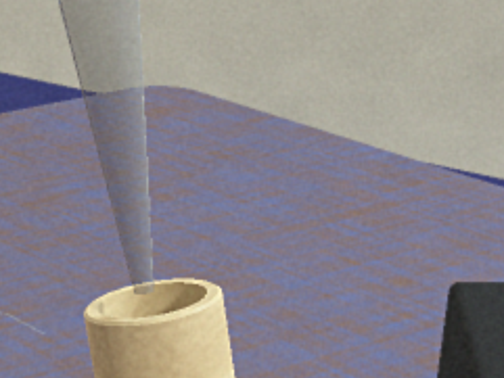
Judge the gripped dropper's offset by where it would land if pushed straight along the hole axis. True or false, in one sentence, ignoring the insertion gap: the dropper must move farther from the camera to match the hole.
True, it must move farther from the camera.
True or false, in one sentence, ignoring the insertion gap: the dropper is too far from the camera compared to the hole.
False, it is not too far from the camera.
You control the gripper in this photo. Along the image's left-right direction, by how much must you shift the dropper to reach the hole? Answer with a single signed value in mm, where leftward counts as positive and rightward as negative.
-0.8 mm
